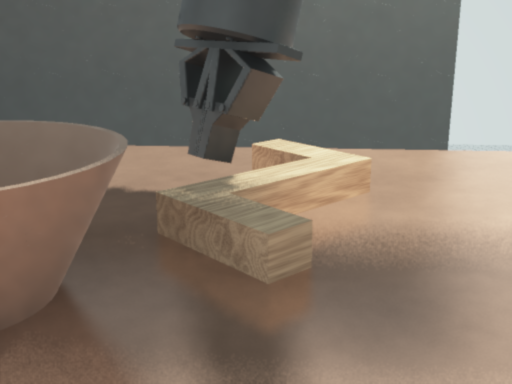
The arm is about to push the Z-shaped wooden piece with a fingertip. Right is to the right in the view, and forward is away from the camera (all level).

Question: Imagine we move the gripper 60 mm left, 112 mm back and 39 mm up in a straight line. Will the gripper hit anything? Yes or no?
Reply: Yes
